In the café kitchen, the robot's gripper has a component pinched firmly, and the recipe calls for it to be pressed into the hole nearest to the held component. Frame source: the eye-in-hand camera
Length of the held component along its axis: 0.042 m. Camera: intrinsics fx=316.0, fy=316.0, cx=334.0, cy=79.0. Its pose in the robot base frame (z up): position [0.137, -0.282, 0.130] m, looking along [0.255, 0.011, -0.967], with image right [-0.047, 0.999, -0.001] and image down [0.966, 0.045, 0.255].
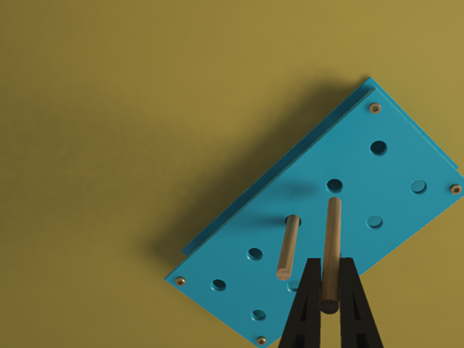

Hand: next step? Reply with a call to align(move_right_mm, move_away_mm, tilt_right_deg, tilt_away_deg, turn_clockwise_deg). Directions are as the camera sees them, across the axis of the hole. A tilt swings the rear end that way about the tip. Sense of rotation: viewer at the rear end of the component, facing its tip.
align(-0.1, -1.9, 2, 0, 0)
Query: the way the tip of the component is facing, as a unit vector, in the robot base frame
[0.00, 0.03, -1.00]
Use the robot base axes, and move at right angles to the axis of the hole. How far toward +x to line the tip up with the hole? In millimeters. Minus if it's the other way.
-1.9
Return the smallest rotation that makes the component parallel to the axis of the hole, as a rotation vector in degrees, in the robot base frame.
[-2, 0, 0]
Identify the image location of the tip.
[334, 202]
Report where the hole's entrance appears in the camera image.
[334, 186]
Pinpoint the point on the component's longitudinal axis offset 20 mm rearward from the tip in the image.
[332, 241]
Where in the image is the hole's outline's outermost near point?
[334, 179]
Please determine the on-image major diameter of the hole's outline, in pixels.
16
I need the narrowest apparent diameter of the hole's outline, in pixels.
14
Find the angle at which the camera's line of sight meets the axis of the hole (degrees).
33
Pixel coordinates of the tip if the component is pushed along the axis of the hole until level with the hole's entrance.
[334, 190]
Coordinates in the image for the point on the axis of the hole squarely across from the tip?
[334, 198]
